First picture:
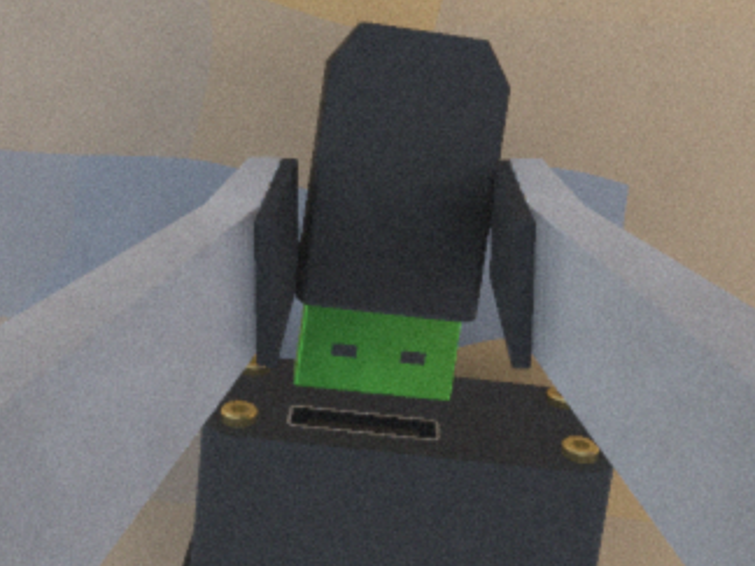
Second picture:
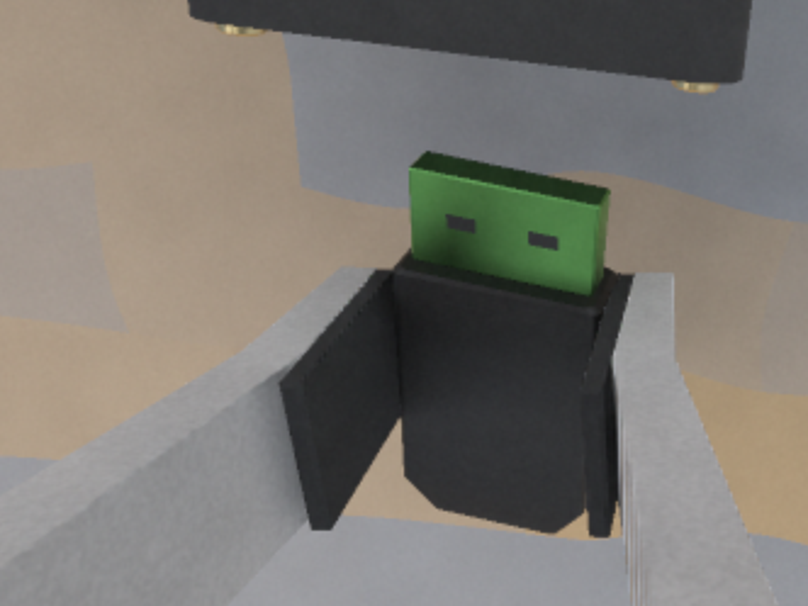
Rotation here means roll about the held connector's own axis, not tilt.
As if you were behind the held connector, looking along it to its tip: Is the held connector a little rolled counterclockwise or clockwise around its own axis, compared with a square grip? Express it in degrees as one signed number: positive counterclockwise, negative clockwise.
+8
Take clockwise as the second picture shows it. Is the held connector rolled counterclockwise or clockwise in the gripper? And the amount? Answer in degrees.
clockwise, 8°
